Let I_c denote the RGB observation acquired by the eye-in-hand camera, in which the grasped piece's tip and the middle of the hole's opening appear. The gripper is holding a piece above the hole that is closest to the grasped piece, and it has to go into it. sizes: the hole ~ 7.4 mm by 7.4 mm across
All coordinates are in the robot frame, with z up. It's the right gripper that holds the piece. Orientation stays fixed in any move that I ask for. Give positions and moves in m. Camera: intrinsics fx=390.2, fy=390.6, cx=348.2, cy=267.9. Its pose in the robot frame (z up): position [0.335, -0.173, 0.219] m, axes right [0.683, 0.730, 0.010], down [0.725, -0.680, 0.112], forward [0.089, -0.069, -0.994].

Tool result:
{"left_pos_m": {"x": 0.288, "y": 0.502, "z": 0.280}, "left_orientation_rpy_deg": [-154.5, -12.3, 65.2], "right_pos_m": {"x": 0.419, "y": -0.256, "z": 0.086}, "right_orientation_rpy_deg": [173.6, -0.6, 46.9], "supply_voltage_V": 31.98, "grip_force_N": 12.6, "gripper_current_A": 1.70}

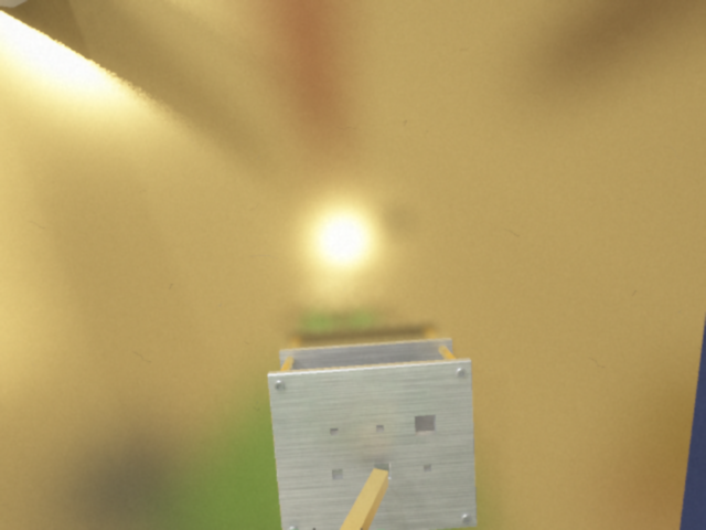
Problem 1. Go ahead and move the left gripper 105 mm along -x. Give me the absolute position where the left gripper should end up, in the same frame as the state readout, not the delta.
{"x": 0.183, "y": 0.502, "z": 0.280}
